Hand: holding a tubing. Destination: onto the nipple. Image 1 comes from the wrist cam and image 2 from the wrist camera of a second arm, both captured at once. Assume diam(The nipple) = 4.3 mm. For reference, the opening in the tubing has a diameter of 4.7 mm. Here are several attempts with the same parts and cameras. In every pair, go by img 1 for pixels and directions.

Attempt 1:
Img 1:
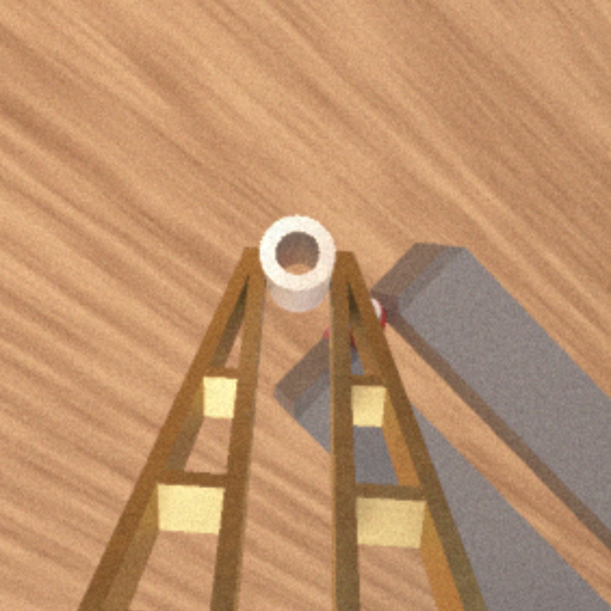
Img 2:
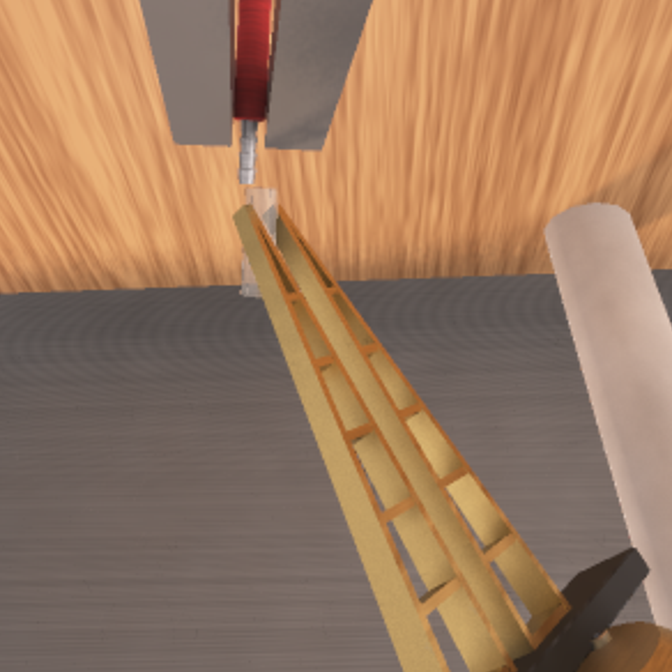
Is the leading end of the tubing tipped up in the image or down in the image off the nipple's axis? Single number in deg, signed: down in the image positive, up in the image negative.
0
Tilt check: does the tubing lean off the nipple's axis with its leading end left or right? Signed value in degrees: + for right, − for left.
1
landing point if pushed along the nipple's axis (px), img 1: (298, 282)
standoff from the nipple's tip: 0.8 mm

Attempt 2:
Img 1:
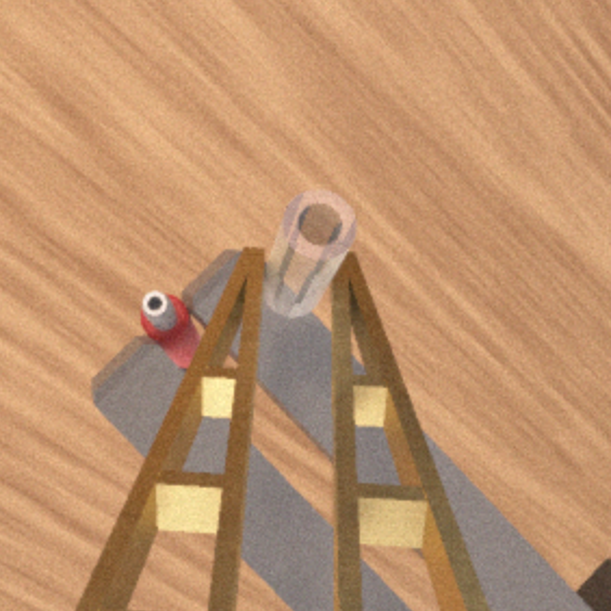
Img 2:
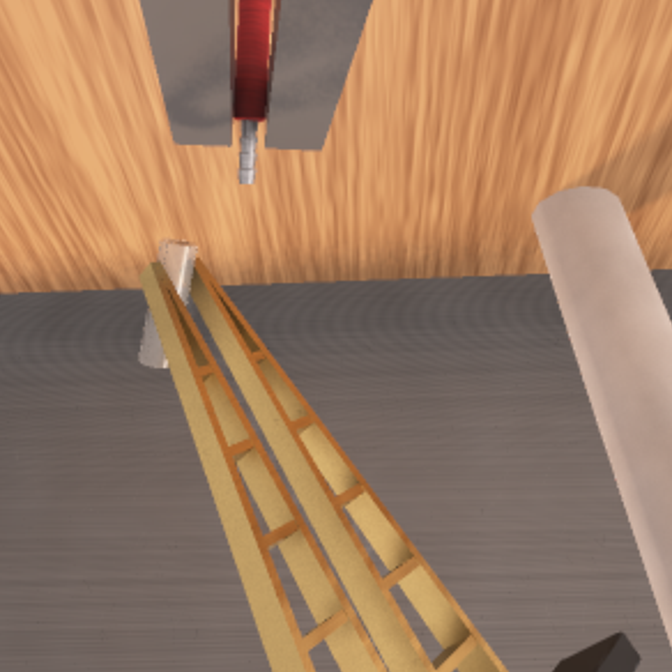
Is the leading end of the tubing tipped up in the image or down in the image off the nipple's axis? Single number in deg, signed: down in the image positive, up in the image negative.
6
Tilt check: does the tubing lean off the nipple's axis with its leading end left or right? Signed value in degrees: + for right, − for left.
-5
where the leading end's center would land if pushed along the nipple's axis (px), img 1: (288, 302)
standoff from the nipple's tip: 12.4 mm

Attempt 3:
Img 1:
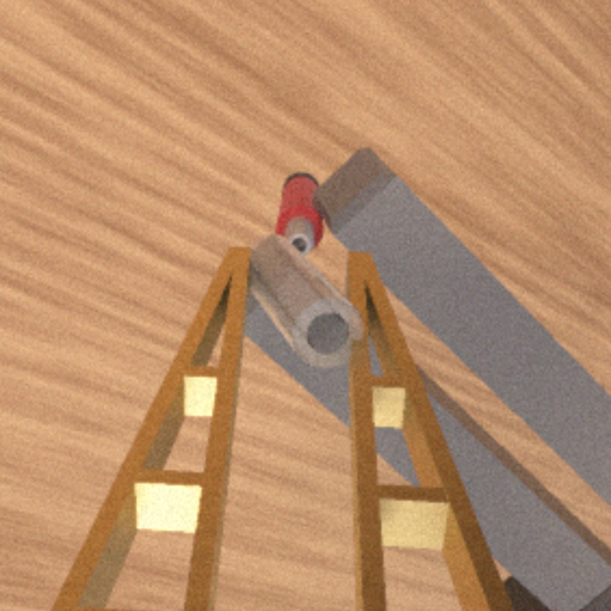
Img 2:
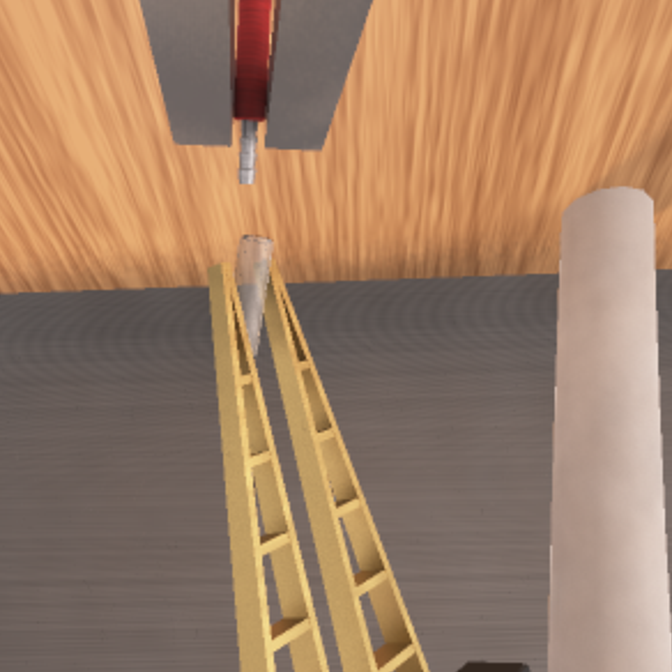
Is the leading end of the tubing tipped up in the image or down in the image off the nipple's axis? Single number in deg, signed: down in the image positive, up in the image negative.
-7
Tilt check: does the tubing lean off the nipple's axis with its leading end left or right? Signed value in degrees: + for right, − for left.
-16
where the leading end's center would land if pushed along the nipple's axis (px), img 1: (271, 247)
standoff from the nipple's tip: 12.5 mm

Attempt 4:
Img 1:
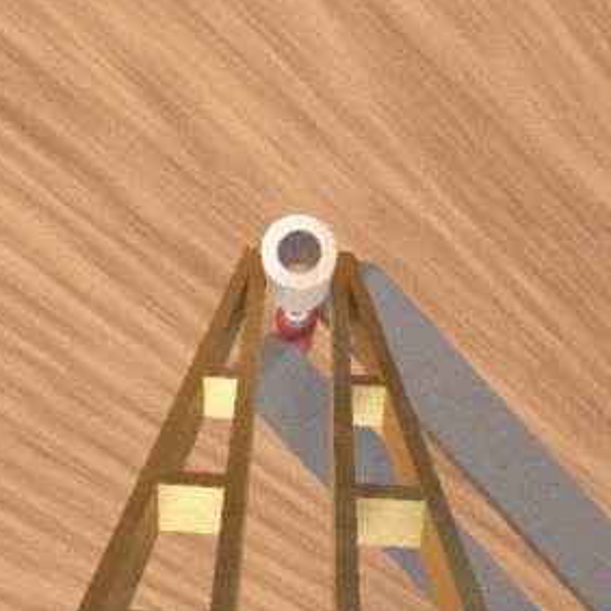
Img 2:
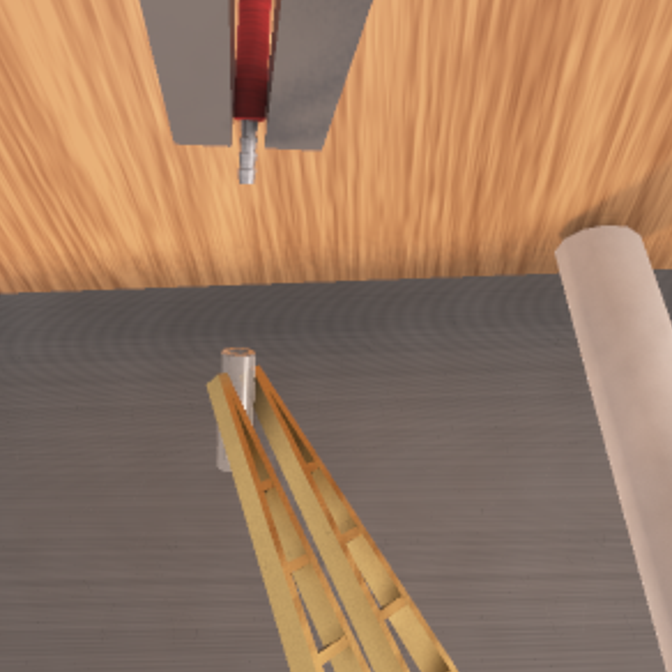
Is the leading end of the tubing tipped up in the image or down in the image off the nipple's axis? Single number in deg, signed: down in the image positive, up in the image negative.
0
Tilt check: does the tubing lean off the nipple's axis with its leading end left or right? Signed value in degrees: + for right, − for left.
0
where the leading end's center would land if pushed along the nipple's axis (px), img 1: (296, 310)
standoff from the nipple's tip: 37.7 mm
